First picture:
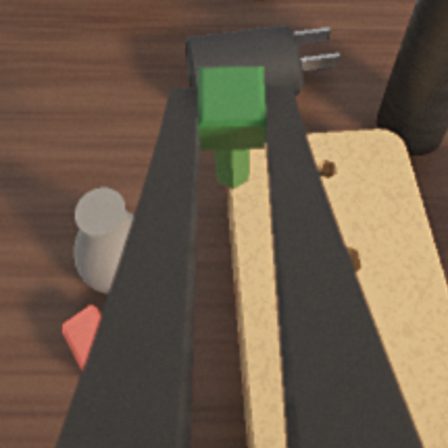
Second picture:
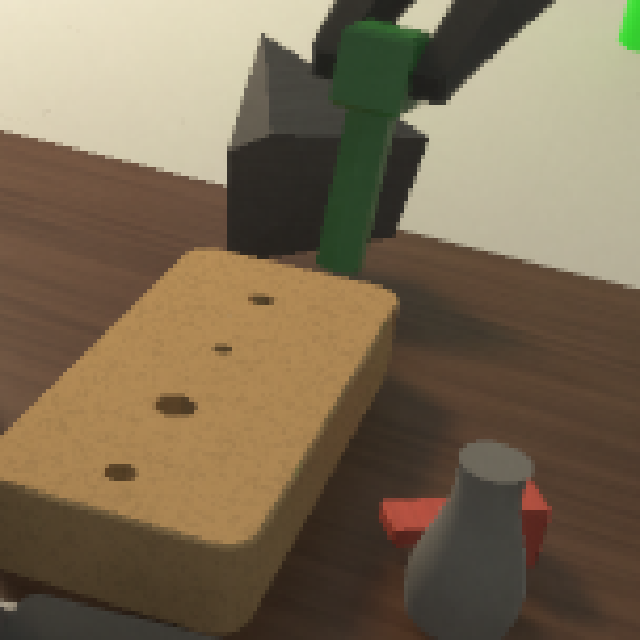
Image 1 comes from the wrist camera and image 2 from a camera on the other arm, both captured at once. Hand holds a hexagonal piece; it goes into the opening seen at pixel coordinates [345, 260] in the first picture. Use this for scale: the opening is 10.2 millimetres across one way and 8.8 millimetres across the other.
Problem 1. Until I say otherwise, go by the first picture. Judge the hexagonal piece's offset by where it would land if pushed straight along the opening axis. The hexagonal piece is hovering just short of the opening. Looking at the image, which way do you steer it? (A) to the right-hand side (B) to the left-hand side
A

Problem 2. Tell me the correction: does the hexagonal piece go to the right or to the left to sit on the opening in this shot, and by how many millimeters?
To the right, 34 millimeters

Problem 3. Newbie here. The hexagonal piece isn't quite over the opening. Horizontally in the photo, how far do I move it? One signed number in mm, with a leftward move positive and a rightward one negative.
-34 mm

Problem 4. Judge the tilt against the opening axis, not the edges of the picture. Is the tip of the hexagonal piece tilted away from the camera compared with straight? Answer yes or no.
yes

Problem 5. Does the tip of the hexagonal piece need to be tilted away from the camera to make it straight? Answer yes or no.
no
